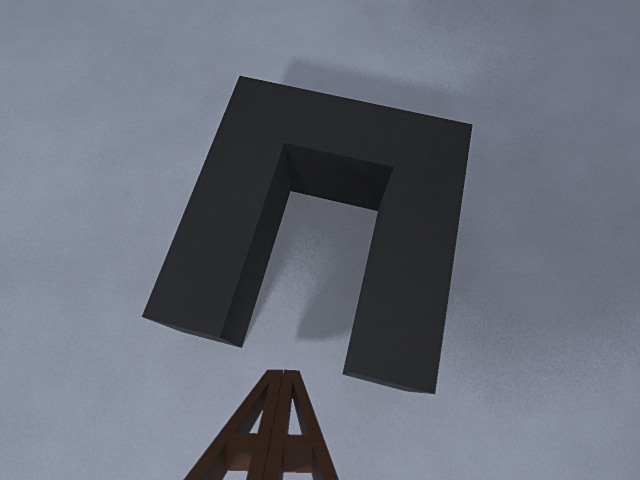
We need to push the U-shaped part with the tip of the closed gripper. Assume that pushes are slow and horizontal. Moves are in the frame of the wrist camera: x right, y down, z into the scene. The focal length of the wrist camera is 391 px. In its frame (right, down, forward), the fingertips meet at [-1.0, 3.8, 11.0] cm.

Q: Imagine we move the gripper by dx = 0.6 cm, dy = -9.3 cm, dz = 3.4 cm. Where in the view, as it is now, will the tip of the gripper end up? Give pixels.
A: [308, 91]

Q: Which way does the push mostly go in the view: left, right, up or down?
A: up

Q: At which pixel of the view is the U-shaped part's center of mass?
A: [325, 217]

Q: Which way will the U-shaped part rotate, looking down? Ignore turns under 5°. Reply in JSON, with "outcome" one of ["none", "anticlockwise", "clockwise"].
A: {"outcome": "clockwise"}

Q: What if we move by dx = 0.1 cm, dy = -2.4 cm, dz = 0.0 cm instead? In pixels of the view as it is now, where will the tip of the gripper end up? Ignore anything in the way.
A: [287, 290]

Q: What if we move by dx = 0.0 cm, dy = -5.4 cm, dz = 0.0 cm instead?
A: [283, 183]

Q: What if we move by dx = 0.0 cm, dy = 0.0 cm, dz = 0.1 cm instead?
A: [283, 375]
